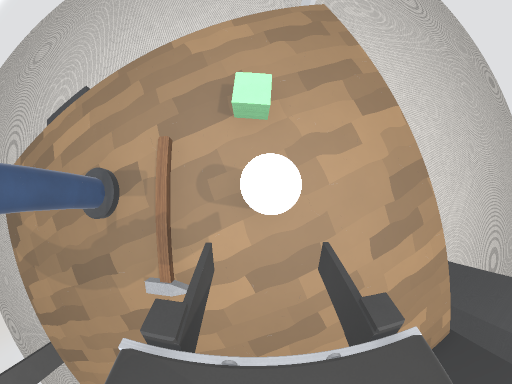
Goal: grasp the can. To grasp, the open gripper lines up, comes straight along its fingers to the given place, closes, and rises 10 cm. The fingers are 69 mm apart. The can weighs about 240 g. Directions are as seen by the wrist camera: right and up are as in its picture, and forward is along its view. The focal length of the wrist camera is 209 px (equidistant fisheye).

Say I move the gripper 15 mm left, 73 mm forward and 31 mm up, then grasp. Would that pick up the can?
No.

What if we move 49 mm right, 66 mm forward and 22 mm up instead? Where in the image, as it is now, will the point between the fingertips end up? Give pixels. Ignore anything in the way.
(314, 212)

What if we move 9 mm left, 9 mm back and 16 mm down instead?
(252, 286)

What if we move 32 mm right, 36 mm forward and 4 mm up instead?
(305, 238)

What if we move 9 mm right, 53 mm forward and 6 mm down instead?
(274, 245)
